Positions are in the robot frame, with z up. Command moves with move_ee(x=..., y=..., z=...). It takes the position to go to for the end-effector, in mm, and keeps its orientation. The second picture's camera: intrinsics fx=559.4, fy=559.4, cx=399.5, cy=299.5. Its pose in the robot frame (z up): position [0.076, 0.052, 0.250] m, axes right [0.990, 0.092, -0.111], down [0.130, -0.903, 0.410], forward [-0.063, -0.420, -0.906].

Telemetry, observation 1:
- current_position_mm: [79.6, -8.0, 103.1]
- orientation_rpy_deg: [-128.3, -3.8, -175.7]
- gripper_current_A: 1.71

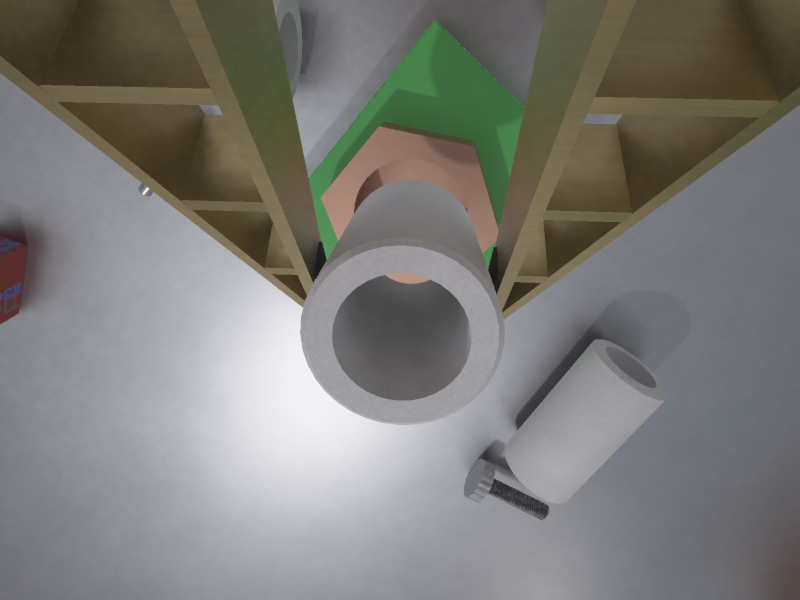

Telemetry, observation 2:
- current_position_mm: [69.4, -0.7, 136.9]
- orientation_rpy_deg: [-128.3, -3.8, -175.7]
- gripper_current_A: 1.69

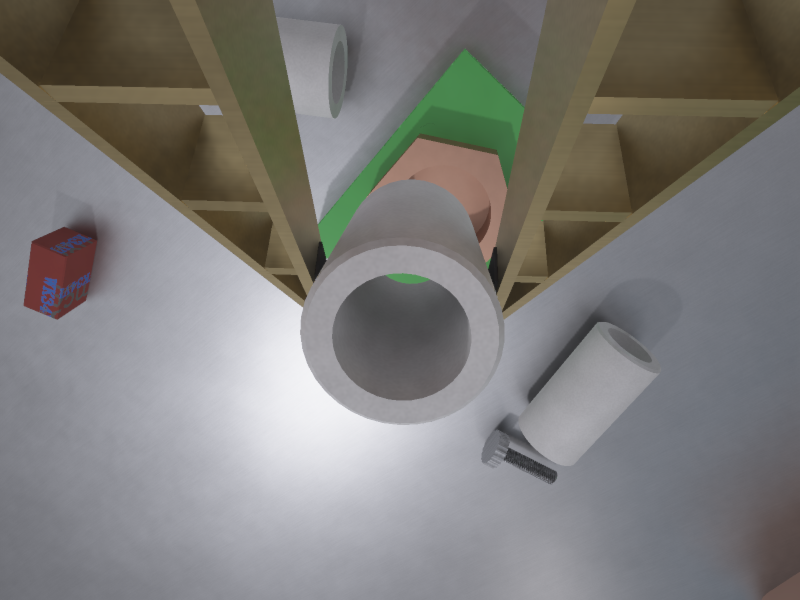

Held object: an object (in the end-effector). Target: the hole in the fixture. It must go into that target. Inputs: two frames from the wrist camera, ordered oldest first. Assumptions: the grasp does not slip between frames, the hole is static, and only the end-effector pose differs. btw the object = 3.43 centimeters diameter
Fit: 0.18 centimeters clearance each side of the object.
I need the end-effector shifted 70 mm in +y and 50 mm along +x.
move_ee(x=119.4, y=69.3, z=136.9)
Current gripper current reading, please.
1.69 A
